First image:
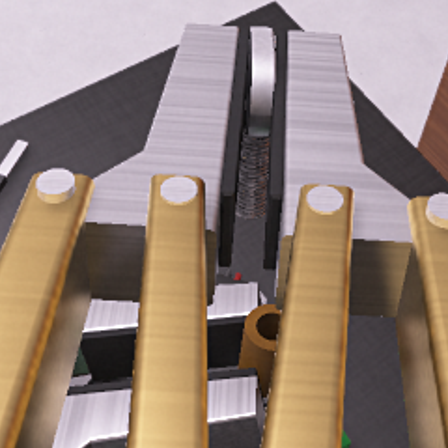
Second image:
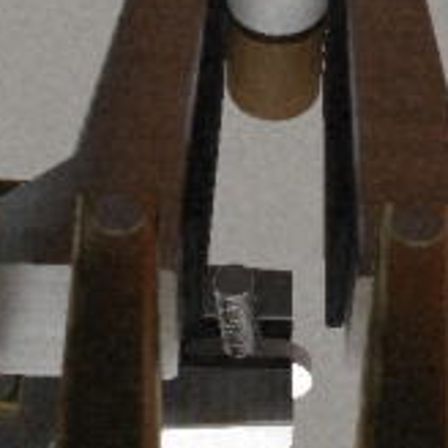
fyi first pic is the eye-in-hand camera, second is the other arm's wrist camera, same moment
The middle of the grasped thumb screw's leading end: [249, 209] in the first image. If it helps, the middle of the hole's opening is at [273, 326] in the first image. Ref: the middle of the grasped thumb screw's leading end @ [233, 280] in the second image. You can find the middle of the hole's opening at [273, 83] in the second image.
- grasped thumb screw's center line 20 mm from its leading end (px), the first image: [257, 114]
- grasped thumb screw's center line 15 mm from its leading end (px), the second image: [240, 332]
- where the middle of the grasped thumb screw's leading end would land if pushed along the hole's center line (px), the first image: [231, 342]
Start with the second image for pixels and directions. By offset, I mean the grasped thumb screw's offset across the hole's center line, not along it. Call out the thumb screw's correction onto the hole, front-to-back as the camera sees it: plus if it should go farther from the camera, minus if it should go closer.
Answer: +8 mm
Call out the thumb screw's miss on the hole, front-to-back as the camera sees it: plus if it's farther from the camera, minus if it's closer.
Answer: -8 mm
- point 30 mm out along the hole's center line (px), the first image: [292, 217]
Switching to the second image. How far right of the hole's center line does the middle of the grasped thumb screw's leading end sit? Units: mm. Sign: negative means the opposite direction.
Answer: -5
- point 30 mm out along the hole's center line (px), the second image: [268, 210]
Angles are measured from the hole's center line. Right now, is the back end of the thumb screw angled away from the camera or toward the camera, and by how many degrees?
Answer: Toward the camera, 3 degrees
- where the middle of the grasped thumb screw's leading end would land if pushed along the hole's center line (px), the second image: [233, 137]
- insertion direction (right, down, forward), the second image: [0.05, -0.64, -0.76]
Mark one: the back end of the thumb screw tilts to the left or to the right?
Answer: right
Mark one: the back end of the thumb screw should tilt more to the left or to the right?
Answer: left
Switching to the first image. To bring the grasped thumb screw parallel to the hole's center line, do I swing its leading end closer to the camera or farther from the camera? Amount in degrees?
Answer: 4° farther
